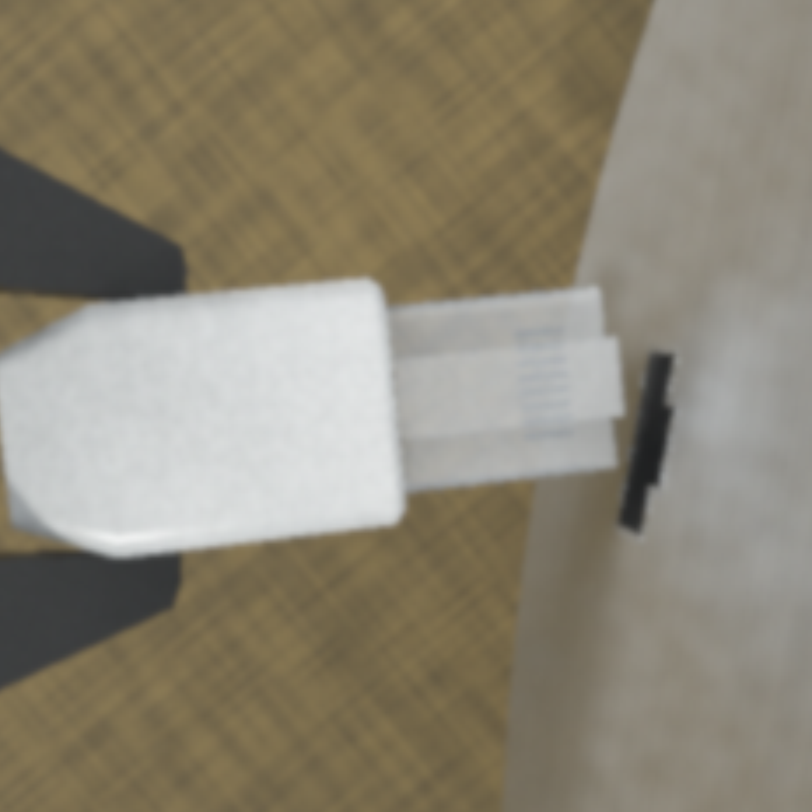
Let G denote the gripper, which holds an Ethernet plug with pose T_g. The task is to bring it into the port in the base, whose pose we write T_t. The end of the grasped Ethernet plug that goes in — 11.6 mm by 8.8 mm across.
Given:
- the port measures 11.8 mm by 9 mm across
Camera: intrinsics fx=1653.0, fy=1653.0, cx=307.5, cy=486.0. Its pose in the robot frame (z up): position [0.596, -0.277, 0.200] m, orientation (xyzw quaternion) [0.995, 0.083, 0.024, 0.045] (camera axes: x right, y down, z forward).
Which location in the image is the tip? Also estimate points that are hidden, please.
(592, 378)
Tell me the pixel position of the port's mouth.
(645, 442)
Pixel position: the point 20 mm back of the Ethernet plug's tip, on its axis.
(296, 410)
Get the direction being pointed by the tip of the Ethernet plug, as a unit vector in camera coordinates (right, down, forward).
[0.98, -0.11, 0.18]
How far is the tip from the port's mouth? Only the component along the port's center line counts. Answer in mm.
3.9 mm
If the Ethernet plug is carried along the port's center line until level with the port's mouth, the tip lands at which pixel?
(649, 388)
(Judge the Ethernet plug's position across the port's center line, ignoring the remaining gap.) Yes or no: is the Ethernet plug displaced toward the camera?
No
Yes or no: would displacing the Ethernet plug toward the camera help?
Yes
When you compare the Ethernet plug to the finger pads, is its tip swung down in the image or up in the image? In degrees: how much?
7.5 degrees up
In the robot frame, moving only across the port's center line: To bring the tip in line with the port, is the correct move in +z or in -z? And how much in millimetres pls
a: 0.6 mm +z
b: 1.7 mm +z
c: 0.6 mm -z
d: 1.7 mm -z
b
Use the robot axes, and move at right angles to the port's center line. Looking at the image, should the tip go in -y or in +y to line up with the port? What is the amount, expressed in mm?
3.5 mm -y
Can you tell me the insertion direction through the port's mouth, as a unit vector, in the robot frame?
[1.00, 0.00, 0.00]
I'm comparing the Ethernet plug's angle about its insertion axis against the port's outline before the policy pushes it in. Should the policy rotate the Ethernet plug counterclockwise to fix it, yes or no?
No.
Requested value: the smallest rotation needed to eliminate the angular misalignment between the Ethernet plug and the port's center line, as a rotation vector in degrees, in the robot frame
[0, -9, -15]
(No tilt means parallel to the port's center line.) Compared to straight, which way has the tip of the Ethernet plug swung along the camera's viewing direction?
Away from the camera
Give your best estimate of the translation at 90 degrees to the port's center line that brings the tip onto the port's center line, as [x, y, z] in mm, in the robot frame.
[0.0, -3.5, 1.7]
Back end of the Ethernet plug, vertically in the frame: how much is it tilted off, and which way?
15.1°, down
